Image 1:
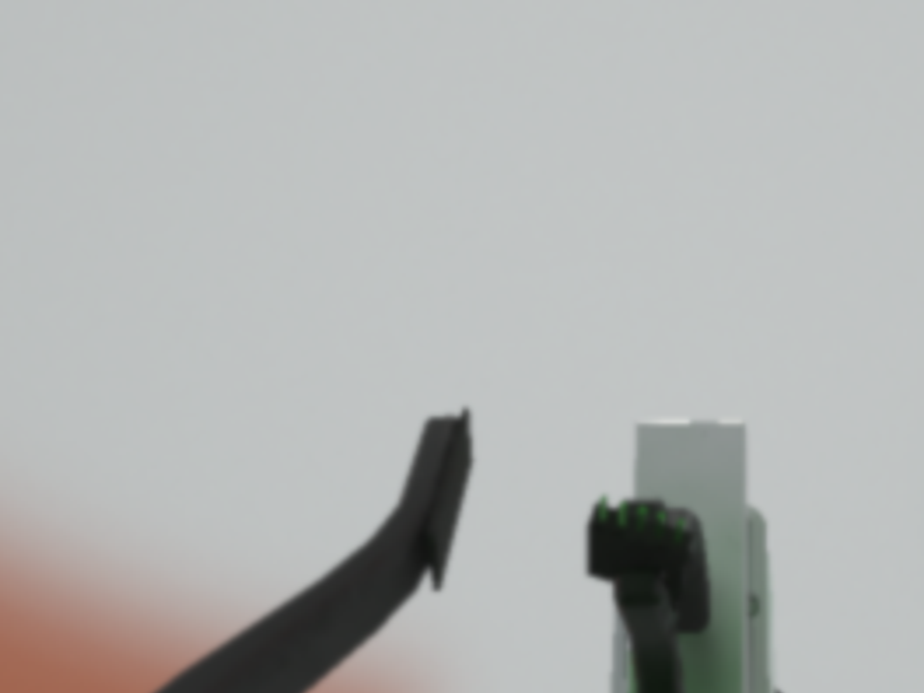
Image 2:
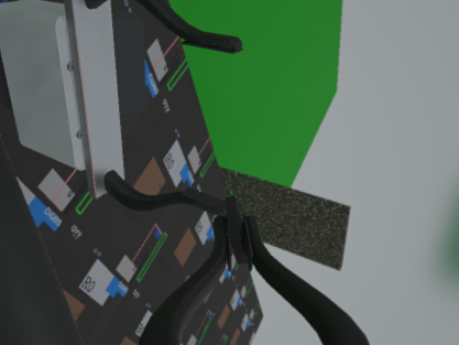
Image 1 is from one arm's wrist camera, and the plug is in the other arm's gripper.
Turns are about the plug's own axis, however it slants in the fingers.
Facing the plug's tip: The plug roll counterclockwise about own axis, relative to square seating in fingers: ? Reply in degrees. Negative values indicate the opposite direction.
-16

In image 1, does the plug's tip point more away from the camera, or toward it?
Toward
